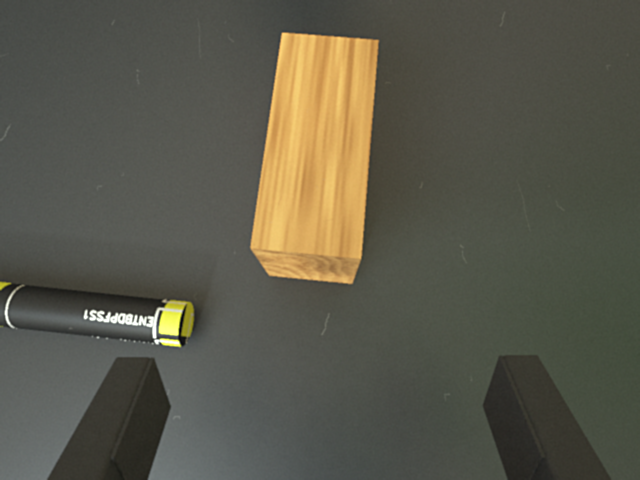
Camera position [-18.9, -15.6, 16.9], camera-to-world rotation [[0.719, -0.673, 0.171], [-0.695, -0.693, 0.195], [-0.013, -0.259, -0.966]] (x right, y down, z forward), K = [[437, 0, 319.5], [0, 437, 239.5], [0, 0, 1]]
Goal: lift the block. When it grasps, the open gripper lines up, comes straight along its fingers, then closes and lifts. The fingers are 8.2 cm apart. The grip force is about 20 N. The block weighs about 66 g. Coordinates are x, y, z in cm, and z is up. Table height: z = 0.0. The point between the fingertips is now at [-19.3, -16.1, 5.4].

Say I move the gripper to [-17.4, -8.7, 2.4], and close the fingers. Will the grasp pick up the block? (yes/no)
no
